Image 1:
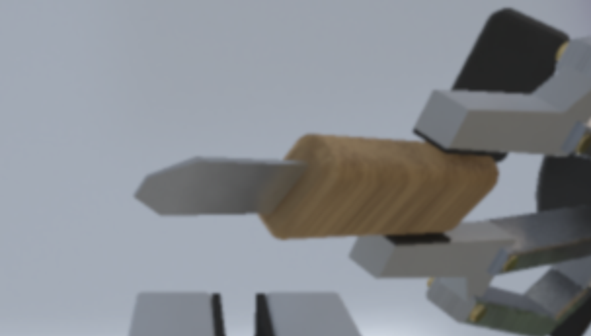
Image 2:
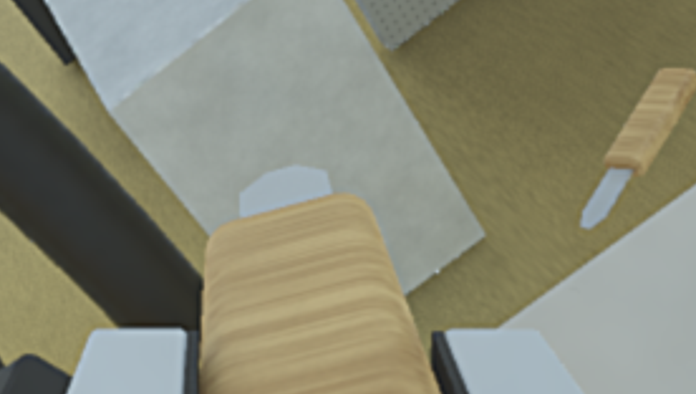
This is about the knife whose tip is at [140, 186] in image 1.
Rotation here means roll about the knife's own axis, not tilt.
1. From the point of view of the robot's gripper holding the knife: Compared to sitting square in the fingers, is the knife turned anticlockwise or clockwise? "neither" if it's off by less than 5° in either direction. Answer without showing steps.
anticlockwise
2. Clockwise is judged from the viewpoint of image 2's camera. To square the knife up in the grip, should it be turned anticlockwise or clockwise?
clockwise
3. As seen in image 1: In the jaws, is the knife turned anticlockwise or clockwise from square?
clockwise
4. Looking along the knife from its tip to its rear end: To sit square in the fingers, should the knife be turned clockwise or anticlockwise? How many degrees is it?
15° anticlockwise
